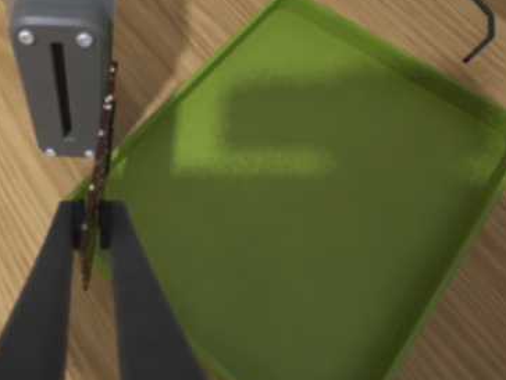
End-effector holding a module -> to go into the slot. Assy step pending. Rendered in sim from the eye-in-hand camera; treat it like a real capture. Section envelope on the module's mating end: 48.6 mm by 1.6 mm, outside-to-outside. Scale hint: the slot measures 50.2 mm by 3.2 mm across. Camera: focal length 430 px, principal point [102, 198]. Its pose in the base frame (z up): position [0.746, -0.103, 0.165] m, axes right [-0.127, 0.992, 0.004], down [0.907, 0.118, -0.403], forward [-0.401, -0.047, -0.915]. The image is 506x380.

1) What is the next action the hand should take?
Tilt the module's tail end 5 deg to the right, pivoting on its leading end. Shift the module 16.2 mm to the left. Then push it straight in.
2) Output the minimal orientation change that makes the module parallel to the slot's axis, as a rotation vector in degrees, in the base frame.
[0, 0, 6]
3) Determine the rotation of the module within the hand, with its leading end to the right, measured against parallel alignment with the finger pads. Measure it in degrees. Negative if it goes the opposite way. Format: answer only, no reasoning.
9
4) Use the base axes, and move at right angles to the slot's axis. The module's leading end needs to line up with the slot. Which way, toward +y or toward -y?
-y
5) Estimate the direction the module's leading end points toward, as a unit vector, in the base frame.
[-1.00, 0.02, 0.01]
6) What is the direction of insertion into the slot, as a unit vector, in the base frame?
[-1.00, -0.07, 0.00]
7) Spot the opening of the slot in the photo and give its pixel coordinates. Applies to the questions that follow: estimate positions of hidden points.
[63, 99]
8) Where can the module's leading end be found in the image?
[112, 111]
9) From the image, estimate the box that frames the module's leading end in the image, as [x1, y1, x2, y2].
[107, 61, 118, 147]
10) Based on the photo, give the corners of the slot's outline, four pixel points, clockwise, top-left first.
[51, 43], [62, 44], [73, 139], [64, 139]
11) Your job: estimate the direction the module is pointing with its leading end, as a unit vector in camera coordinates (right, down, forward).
[0.15, -0.91, 0.39]
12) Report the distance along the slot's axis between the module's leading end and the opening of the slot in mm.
2.8 mm
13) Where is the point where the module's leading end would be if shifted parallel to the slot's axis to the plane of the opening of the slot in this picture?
[112, 104]
